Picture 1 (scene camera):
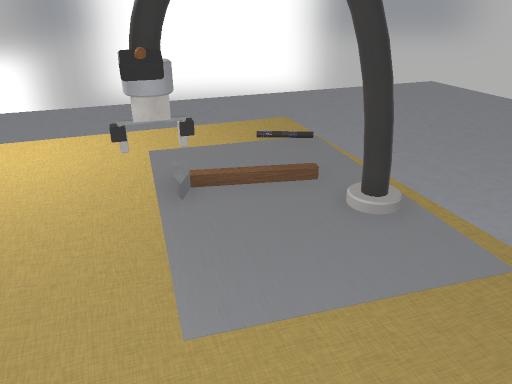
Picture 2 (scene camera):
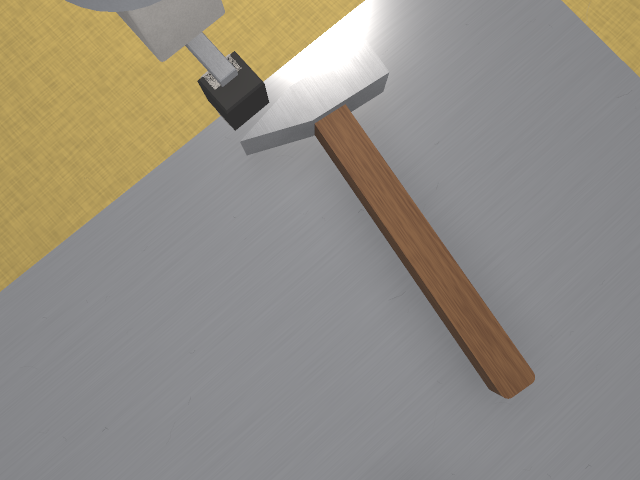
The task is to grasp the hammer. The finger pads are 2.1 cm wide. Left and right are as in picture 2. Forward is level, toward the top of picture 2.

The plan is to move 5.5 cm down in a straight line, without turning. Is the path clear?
Yes
